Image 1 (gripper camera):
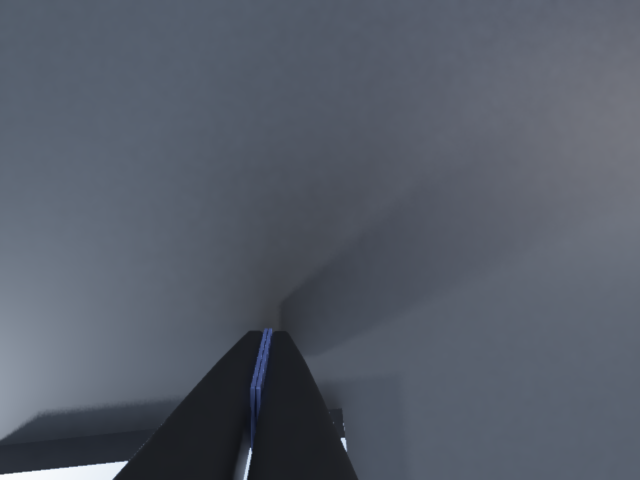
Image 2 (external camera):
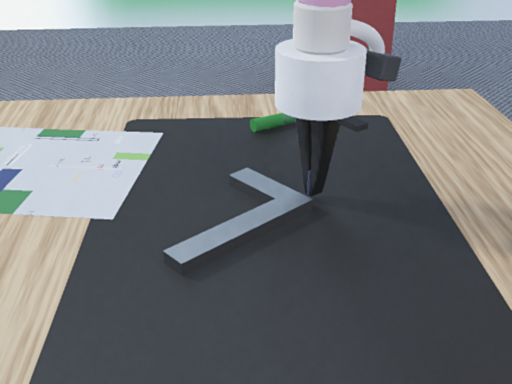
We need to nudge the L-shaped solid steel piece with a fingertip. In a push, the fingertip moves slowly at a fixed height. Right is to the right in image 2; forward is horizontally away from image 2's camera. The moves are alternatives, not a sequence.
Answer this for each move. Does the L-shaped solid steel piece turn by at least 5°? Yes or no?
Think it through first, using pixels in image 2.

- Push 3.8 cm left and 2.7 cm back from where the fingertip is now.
Center of mass: [249, 215]
Path: [313, 193] to [276, 206]
The line of the push goes through the center of mass.
That leaves almost no lever to turn it.
Answer: No

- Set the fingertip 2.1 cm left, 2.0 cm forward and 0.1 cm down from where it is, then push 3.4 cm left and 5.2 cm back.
Center of mass: [249, 215]
Path: [291, 185] to [258, 210]
The line of the push goes through the center of mass.
That leaves almost no lever to turn it.
Answer: No

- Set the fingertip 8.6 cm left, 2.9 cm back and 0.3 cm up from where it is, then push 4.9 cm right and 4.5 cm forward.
Center of mass: [249, 215]
Path: [226, 205] to [276, 183]
Looking along the push, its line passes 2.6 cm left of the center of mass.
Pushing on the left turns it clockwise.
Answer: Yes

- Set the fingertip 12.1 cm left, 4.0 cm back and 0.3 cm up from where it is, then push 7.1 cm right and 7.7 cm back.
Center of mass: [249, 215]
Path: [189, 211] to [266, 257]
Looking along the push, its line passes 3.8 cm right of the center of mass.
Pushing on the right turns it counterclockwise.
Answer: Yes

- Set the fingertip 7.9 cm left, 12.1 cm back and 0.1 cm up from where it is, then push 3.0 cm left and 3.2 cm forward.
Center of mass: [249, 215]
Path: [231, 262] to [198, 241]
Looking along the push, its line passes 6.2 cm left of the center of mass.
Pushing on the left turns it clockwise.
Answer: Yes
